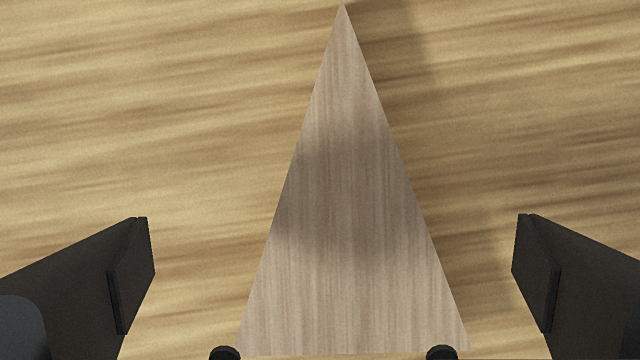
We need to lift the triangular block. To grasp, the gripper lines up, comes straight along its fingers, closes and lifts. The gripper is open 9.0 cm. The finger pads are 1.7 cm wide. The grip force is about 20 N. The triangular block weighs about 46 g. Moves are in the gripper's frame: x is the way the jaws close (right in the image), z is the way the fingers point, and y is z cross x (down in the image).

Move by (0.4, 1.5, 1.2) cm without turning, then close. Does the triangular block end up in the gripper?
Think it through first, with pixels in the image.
Open fingertips: (184, 272) and (510, 270)
Their height above the table: 3.2 cm
Way in: clear.
Between the pads: nothing. They close 1.0 cm short of it.
Answer: No.
